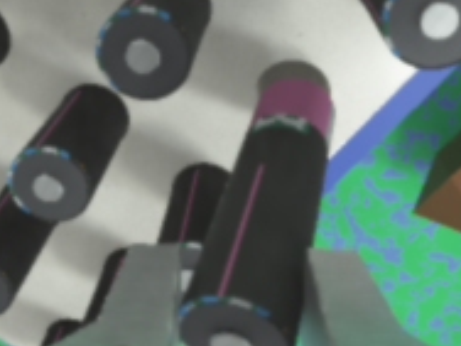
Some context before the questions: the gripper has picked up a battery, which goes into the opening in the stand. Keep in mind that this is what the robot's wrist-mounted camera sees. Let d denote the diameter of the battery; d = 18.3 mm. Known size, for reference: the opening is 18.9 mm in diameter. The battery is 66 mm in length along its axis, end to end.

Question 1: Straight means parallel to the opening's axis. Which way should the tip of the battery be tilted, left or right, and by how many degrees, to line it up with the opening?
Left, 11 degrees

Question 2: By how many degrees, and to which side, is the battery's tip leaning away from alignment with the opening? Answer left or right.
11 degrees, right

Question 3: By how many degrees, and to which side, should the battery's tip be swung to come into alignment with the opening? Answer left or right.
11 degrees, left

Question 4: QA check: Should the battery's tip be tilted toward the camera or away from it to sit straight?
The tip should be tilted 7° away from the camera.

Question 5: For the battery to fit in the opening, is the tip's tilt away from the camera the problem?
No
